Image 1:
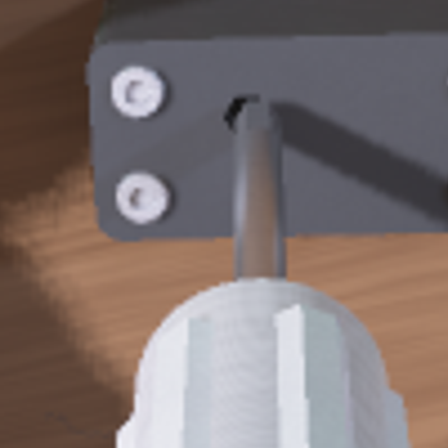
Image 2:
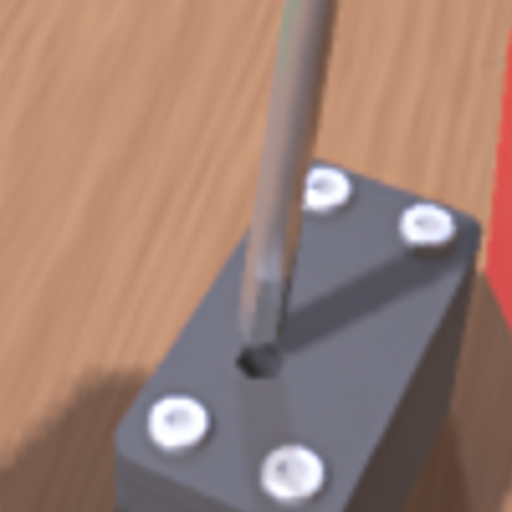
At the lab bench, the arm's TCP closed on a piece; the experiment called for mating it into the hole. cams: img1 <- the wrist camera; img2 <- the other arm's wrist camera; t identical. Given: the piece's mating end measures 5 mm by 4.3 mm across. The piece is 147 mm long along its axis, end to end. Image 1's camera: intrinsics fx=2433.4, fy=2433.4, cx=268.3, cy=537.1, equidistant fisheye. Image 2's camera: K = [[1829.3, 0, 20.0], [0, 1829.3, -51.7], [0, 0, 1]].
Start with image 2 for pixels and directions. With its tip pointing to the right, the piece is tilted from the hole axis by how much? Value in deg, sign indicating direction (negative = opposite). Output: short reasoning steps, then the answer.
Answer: Tip at (260, 328)
30 mm back along its center line: (293, 117)
If it were straight, that would be at (279, 113)
The difference has a component of 14.9 px to the right
At about 10.81 px/mm, that's 14.9 / 10.81 = 1.4 mm
Its back end leans asin(1.4 / 30) = 3° that way, so its tip points to the left
=> -3

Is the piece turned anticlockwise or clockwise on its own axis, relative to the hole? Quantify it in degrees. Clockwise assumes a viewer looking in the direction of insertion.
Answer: 2 degrees clockwise

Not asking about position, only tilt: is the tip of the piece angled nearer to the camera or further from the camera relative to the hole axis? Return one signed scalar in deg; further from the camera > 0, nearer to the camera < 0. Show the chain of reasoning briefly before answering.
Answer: Tip at (260, 328)
30 mm back along its center line: (293, 117)
If it were straight, that would be at (279, 113)
The difference has a component of 2.6 px nearer to the camera
At about 7.18 px/mm, that's 2.6 / 7.18 = 0.4 mm
Its back end leans asin(0.4 / 30) = 1° that way, so its tip points further from the camera
=> 1

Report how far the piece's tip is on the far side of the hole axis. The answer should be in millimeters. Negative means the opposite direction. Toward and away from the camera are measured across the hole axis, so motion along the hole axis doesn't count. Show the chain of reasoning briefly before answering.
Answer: Image 2: tip at (260, 328), hole at (260, 362)
Image 1: tip at (258, 118), hole at (247, 116)
Let g be the gap along the axis, d the offset away from image 2's camera, and s the offset to the right in image 2
s ≈ -0.3 mm
In image 2 it looks 3.4 mm out along the axis: 0.65 g + 0.76 d = 3.4
In image 1 it looks 1.2 mm across the axis (right is positive): 0.92 d + 0.39 s = 1.2
Solving: g = 3.6 mm, d = 1.4 mm
=> 1.4
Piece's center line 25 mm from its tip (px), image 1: (259, 199)
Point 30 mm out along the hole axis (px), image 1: (245, 200)
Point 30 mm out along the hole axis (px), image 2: (278, 152)
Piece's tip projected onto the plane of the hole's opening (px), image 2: (258, 351)
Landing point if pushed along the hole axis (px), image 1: (258, 109)

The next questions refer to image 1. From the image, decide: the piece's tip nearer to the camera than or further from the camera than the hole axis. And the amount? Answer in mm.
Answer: 0.8 mm nearer
